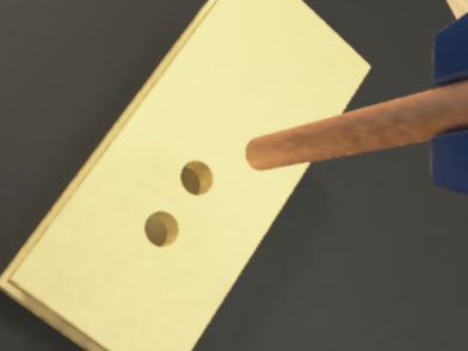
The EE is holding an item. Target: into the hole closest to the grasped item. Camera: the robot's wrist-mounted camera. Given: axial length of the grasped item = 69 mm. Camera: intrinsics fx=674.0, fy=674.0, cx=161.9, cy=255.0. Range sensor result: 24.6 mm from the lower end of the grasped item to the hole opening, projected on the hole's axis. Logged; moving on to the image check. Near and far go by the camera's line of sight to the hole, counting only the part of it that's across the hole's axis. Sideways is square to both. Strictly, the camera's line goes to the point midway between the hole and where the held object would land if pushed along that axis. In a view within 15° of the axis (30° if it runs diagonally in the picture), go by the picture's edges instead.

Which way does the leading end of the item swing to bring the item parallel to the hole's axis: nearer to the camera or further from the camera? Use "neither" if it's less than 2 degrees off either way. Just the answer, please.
Further

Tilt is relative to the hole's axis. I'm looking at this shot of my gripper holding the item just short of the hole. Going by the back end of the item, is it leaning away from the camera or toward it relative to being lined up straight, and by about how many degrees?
Away from the camera, 2°

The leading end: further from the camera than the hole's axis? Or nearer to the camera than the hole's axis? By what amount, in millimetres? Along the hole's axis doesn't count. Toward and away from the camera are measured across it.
Further, 3 mm

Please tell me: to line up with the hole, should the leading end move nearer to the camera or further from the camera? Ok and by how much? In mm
Nearer, 3 mm

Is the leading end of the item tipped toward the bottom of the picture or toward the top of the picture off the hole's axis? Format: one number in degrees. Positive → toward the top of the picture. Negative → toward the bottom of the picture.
7

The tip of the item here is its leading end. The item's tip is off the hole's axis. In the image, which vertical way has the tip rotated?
Up
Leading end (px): [259, 153]
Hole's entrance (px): [196, 177]
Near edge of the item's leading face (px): [246, 160]
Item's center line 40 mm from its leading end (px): [416, 118]
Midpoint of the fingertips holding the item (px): [441, 112]
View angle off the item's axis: 34 degrees
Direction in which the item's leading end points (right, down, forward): [-0.43, -0.01, 0.90]
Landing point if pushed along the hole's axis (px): [208, 177]
